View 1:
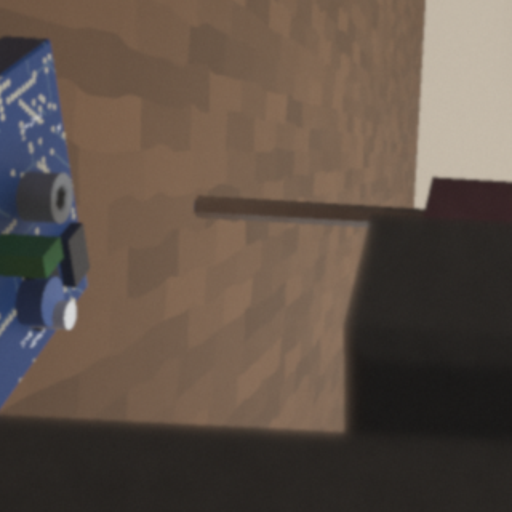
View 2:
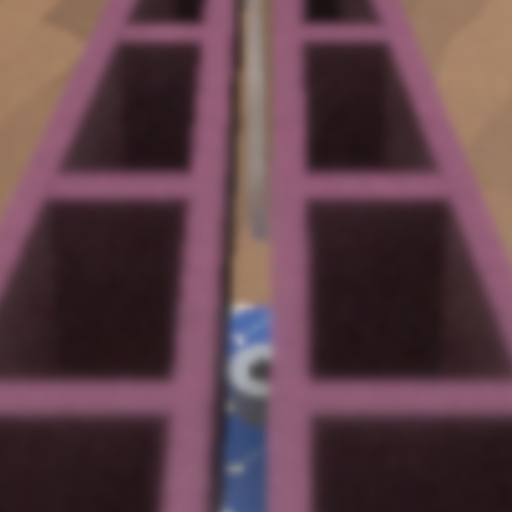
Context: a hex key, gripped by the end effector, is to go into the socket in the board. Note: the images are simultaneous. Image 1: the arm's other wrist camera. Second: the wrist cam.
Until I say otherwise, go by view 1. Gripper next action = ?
It's lined up and straight, so guide it straight in.
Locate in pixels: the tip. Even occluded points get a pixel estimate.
[196, 206]
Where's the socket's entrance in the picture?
[62, 198]
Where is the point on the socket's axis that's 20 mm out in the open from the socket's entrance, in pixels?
[193, 205]
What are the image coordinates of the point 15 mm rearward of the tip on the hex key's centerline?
[293, 212]
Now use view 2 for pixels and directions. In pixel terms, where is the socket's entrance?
[264, 369]
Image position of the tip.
[263, 233]
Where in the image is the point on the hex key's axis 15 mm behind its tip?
[262, 124]
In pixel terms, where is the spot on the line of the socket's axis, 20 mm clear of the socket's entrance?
[262, 236]
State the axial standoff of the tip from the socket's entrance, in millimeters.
20.5
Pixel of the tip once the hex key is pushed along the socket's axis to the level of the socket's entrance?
[264, 369]
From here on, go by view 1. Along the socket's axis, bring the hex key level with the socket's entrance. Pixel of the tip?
[62, 198]
